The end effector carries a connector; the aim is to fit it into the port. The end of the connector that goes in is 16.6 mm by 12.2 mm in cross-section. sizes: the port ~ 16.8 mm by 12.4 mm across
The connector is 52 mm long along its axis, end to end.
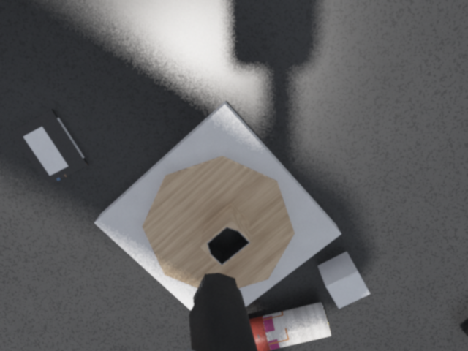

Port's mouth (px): (226, 244)
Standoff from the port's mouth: 24.0 mm
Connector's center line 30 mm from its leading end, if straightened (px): (209, 342)
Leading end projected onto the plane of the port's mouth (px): (214, 259)
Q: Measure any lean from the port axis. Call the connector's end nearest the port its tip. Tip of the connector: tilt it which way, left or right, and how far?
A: 8° to the right
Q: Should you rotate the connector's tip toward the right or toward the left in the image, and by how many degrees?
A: Toward the right, 8°
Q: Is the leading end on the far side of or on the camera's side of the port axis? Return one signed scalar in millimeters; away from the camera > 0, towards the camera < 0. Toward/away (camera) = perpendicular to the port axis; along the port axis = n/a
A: 7.8
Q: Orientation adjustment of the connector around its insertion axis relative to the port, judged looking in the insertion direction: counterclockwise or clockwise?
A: clockwise
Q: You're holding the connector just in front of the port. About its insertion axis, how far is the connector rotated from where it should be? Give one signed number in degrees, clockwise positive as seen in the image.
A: -22°
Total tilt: 8°
